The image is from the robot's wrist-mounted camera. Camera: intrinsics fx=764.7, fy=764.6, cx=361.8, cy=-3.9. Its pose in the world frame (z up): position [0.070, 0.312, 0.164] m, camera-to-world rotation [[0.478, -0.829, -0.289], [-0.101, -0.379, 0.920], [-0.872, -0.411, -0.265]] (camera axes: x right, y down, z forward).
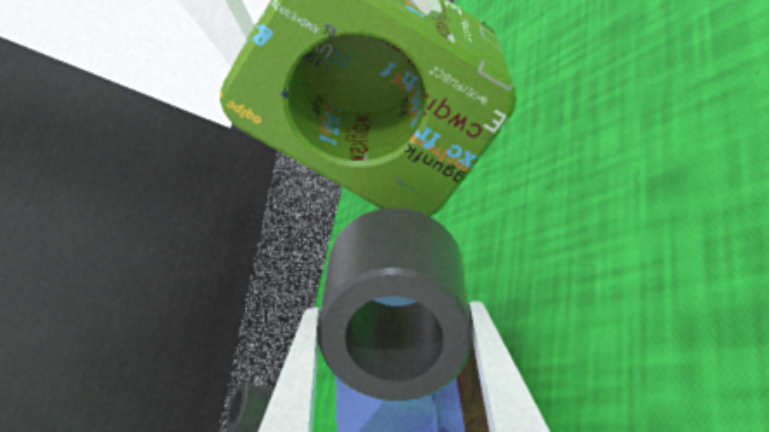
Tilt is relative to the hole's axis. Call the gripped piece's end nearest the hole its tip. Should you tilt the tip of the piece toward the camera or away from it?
toward
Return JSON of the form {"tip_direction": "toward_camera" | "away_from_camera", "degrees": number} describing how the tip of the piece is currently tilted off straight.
{"tip_direction": "away_from_camera", "degrees": 3}
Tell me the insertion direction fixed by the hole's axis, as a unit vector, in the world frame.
[0.00, 0.98, -0.17]
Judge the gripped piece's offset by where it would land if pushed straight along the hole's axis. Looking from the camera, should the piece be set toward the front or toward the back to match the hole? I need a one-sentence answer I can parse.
It should be set toward the front.
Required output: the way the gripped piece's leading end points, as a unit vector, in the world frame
[-0.05, 0.98, -0.21]
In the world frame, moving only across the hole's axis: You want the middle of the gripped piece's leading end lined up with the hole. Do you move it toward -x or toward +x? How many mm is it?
24 mm +x
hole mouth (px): (356, 101)
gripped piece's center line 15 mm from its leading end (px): (394, 318)
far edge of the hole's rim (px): (353, 162)
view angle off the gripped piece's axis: 34°
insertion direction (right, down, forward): [0.05, -0.30, 0.95]
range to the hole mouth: 15.1 cm
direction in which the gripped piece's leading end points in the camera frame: [0.06, -0.25, 0.97]
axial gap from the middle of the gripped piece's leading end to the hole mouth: 8 mm
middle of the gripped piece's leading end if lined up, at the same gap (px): (353, 119)
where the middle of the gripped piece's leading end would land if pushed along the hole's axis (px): (396, 243)
